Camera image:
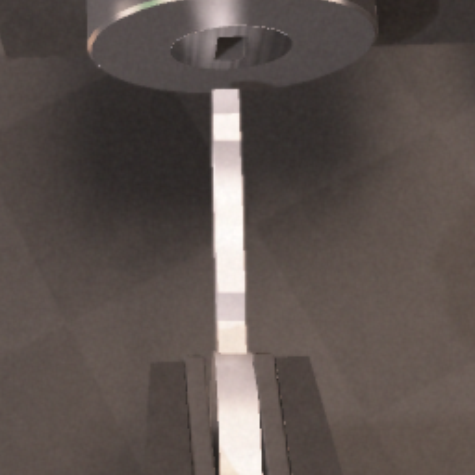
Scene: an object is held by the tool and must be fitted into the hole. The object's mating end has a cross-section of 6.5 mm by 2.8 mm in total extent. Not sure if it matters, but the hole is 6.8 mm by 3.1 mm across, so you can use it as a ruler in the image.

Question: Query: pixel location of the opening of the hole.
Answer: (230, 48)
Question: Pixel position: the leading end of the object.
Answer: (225, 91)
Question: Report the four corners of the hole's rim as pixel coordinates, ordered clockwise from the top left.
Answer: (217, 36), (248, 35), (243, 59), (214, 60)
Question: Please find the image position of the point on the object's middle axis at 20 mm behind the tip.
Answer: (229, 274)
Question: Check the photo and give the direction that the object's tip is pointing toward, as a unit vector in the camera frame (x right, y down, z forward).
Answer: [0.02, -0.96, 0.29]
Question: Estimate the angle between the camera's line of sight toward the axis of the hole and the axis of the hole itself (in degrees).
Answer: 69°
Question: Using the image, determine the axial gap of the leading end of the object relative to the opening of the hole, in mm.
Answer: 1.7 mm
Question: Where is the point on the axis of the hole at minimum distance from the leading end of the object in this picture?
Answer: (231, 63)
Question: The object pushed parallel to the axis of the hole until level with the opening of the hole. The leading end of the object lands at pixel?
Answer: (224, 77)
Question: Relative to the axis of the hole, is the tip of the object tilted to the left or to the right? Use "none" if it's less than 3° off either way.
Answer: none
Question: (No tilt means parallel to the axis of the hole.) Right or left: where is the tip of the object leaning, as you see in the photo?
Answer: right
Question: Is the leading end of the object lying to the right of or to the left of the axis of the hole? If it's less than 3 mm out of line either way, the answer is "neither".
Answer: neither
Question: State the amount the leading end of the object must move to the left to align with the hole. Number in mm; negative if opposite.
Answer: -0.9
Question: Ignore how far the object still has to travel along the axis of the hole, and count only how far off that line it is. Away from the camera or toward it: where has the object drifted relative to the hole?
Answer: Away from it
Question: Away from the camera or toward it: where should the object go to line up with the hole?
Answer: Toward it
